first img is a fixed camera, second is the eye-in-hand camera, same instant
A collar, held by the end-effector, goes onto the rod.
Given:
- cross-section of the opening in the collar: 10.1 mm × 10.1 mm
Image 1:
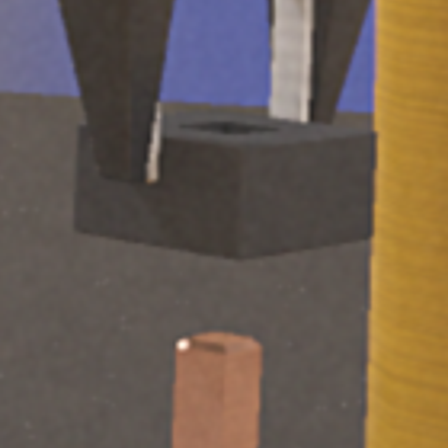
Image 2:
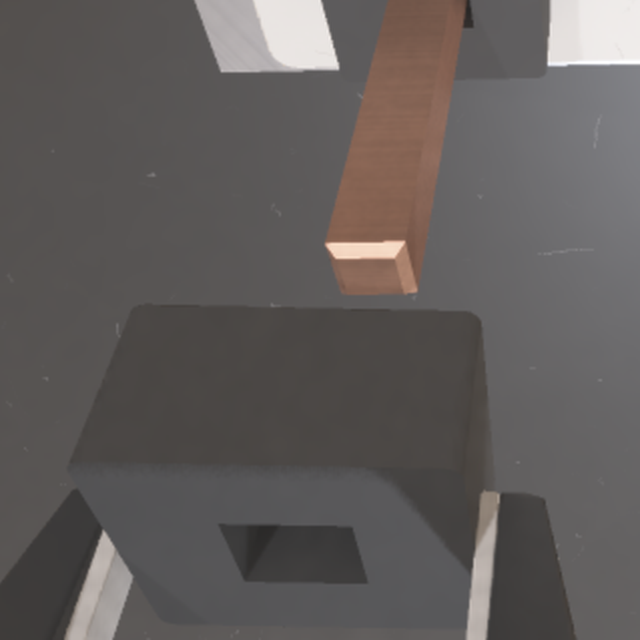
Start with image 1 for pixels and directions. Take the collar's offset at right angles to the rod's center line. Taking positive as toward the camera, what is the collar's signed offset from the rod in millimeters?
-2 mm

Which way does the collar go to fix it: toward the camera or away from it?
Toward the camera, 2 mm.

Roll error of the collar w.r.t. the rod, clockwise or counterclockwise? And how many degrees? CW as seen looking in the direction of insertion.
clockwise, 4°

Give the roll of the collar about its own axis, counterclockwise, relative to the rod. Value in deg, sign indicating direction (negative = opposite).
-4
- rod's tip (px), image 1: (219, 338)
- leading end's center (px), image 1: (224, 234)
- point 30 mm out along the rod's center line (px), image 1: (230, 102)
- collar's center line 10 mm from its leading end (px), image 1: (227, 156)
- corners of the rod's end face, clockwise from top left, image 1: (188, 337), (215, 331), (250, 338), (224, 344)
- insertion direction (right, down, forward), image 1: [-0.05, 1.00, 0.05]
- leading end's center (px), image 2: (330, 401)
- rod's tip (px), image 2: (370, 276)
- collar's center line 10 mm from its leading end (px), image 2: (306, 510)
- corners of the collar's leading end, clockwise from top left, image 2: (127, 301), (481, 309), (496, 483), (206, 477)
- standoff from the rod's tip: 0.013 m
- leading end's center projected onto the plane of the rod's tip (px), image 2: (356, 284)
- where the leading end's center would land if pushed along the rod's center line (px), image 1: (219, 335)

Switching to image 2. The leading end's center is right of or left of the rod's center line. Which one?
left

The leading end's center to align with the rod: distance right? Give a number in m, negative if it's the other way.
0.001
